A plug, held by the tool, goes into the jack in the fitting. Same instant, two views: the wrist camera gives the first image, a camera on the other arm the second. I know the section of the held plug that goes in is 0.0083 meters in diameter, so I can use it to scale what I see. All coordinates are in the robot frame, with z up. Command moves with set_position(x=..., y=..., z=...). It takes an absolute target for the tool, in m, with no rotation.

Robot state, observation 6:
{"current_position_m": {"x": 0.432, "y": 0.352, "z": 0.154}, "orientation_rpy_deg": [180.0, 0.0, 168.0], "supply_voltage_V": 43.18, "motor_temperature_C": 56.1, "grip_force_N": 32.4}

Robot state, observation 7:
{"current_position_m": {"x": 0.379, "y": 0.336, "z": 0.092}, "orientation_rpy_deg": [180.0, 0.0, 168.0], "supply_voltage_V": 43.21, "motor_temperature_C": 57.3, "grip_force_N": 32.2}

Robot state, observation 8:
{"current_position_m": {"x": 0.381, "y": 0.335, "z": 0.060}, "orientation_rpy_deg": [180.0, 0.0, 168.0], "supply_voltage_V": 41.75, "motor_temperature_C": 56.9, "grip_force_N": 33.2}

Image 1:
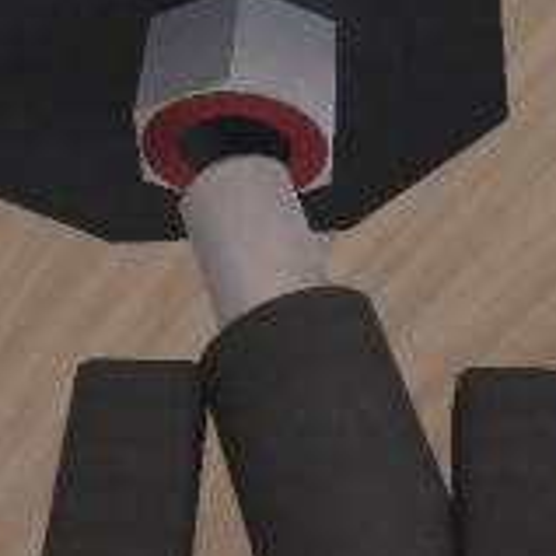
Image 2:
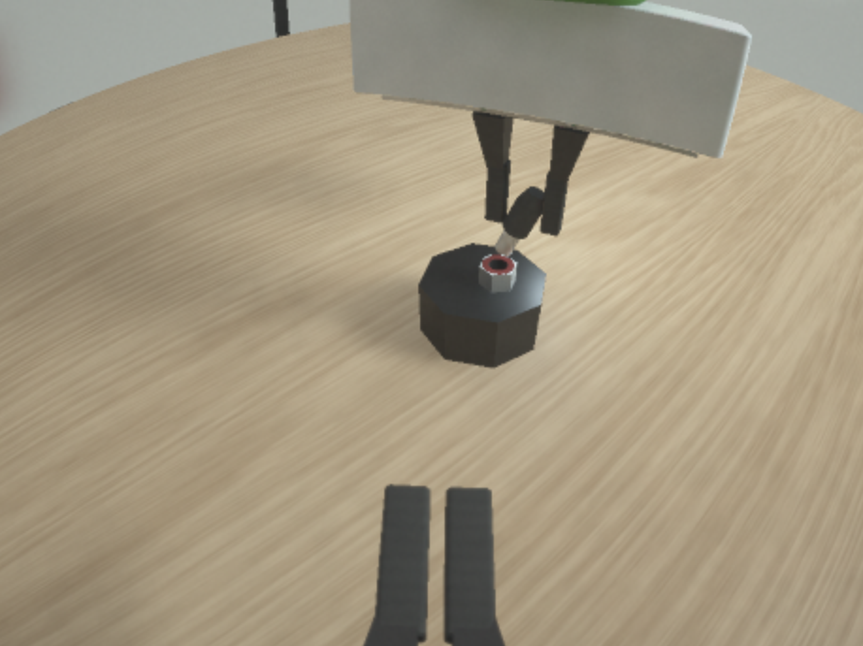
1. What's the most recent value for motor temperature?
56.9 C
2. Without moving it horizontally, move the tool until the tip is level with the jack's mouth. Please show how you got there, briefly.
Now at {"x": 0.381, "y": 0.335, "z": 0.060}
Move by {"x": 0.000, "y": 0.000, "z": -0.005}
x: 0.381 + 0.000 = 0.381
y: 0.335 + 0.000 = 0.335
z: 0.060 - 0.005 = 0.055
Final answer: set_position(x=0.381, y=0.335, z=0.055)
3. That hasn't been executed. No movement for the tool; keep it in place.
set_position(x=0.381, y=0.335, z=0.060)
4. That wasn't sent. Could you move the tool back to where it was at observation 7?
set_position(x=0.379, y=0.336, z=0.092)
